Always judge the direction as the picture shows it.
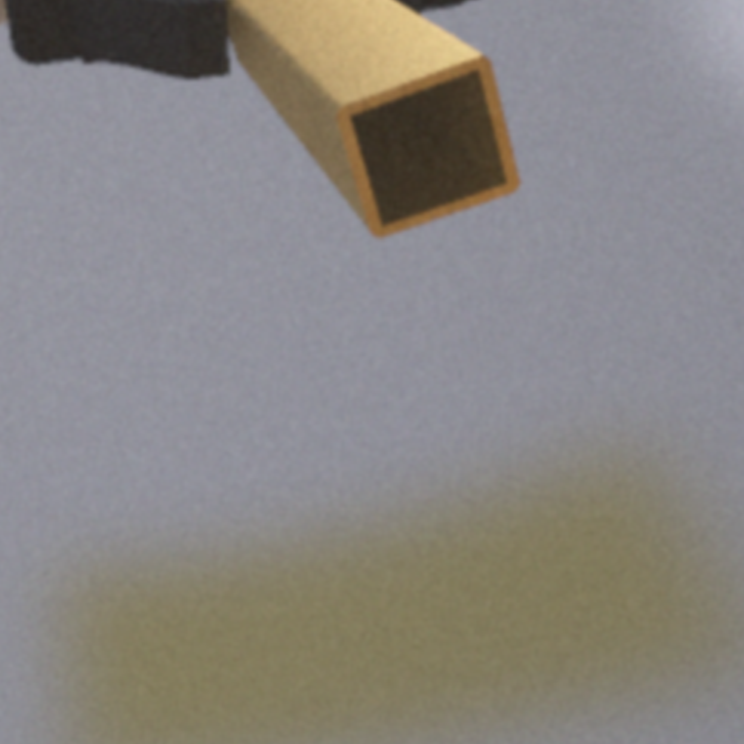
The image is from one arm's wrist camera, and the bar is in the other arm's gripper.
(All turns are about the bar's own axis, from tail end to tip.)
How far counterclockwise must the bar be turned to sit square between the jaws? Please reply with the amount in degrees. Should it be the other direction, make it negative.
-14
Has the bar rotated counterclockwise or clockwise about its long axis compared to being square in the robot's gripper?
Counterclockwise
